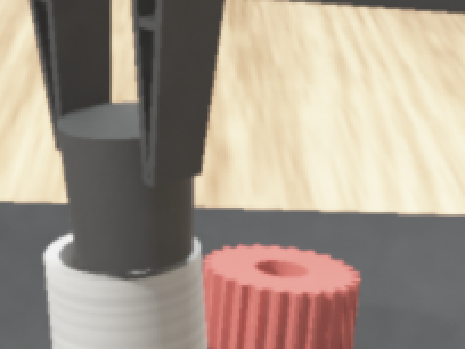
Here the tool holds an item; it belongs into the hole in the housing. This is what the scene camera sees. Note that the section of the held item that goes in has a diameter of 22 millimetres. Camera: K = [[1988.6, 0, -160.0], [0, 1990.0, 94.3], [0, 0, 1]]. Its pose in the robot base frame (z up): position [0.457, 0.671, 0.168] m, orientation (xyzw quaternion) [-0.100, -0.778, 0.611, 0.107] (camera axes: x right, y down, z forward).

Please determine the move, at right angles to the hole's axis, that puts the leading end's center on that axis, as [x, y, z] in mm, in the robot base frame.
[-0.4, -6.4, 0.1]
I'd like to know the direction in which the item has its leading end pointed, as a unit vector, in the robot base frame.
[-0.15, 0.03, -0.99]
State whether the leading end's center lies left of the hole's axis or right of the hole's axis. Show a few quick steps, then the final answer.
Leading end at [134, 251], hole at [122, 251]
Gap along the axis ≈ 2.1 mm
Pushed straight in, it lands at [135, 262]
Its miss has a component of 12.2 px right
Scale that way ≈ 5.75 px/mm
Offset = 12.2 / 5.75 = 2.1 mm
Answer: right
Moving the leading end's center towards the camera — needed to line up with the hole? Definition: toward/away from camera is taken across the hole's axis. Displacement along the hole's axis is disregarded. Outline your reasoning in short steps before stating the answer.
Leading end at [134, 251], hole at [122, 251]
Gap along the axis ≈ 2.1 mm
Pushed straight in, it lands at [135, 262]
Its miss has a component of 12.7 px towards the camera
Scale that way ≈ 2.09 px/mm
Offset = 12.7 / 2.09 = 6.1 mm
Answer: no
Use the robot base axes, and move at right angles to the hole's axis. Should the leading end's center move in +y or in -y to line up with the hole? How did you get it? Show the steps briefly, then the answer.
Move right ≈ -2.1 mm, along [-0.91, 0.39, 0.15]
Move away from the camera ≈ 6.1 mm, along [-0.39, -0.92, 0.06]
y: -2.1 × 0.39 + 6.1 × -0.92 = -6.4 mm
Answer: -y
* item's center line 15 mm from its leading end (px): [128, 169]
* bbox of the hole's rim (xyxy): [58, 228, 186, 275]
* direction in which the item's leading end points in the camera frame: [0.10, 0.96, 0.25]
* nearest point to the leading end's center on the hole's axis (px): [121, 240]
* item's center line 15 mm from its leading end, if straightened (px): [128, 170]
